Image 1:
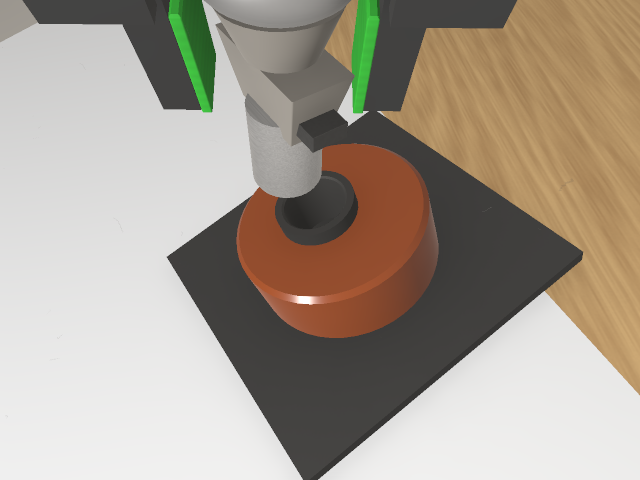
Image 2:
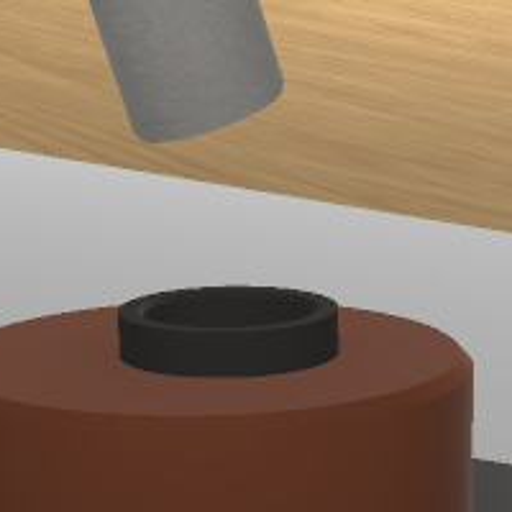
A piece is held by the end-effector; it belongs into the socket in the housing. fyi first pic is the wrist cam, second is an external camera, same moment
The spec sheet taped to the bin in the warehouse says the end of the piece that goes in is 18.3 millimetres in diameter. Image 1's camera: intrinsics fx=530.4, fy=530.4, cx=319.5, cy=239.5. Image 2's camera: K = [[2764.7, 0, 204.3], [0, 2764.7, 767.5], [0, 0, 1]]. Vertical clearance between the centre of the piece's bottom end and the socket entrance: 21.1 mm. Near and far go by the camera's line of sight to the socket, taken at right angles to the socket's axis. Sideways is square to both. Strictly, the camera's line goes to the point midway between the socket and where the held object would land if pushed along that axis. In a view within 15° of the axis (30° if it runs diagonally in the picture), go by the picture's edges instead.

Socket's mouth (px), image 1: (313, 201)
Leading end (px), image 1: (287, 173)
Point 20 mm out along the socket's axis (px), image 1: (292, 156)
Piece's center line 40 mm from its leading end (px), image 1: (281, 38)
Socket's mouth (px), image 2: (228, 308)
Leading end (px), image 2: (210, 112)
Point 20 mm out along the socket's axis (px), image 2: (224, 132)
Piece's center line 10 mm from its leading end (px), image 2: (183, 29)
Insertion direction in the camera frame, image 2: [0.02, 0.93, 0.36]
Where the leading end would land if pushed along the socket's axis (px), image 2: (214, 295)
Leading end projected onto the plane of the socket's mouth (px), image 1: (311, 220)
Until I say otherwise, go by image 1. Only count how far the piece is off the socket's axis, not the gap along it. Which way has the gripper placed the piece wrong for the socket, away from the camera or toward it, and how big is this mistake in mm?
Toward the camera, 6.6 mm.
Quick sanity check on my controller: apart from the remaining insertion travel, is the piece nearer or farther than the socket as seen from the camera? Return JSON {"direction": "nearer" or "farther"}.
{"direction": "nearer"}
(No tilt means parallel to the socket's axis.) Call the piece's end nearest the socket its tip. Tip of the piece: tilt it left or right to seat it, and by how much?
Right by 17°
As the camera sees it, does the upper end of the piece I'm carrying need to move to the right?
No
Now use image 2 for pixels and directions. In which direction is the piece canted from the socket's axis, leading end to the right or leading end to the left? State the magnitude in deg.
Right, 17°
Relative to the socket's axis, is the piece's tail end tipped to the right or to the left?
Left
